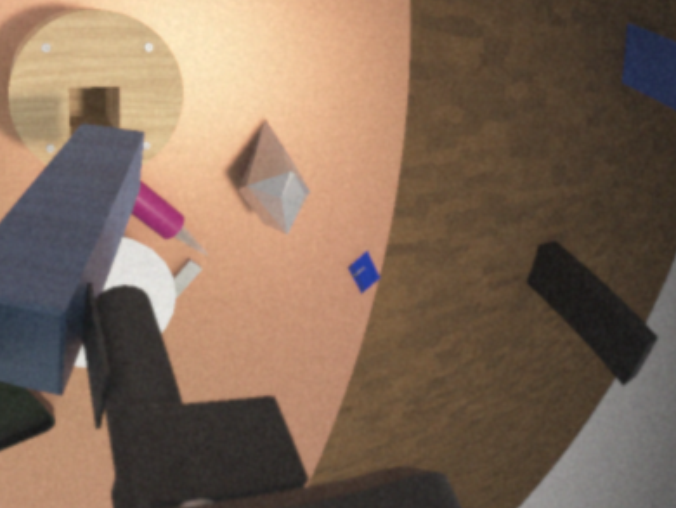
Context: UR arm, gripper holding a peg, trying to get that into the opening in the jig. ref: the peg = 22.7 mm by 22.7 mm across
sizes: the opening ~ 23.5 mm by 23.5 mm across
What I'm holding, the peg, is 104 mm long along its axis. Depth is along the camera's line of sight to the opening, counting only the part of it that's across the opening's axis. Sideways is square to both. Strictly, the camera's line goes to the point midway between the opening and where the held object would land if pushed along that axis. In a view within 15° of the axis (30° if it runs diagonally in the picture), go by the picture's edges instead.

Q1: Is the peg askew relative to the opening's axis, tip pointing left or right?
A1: Right
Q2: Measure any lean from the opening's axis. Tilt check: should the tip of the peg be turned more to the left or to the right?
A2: left
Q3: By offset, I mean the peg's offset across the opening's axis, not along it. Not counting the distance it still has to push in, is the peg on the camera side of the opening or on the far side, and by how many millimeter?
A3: On the far side, 2.5 mm.
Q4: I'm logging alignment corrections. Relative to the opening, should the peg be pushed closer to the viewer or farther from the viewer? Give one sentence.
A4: It should be pushed closer to the viewer.
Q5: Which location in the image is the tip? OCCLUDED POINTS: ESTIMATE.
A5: (111, 156)
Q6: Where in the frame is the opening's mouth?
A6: (94, 111)
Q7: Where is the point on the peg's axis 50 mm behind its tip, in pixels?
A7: (77, 217)
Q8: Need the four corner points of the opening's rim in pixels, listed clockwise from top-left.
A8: (68, 87), (119, 87), (119, 135), (70, 136)
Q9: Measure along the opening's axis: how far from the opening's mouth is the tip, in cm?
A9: Can't tell exactly at this size: probably 3.50 to 5.90 cm. A closer look would help.
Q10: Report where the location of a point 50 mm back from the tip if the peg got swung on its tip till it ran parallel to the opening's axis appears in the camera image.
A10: (143, 214)
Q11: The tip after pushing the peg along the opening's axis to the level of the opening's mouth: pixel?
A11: (91, 119)
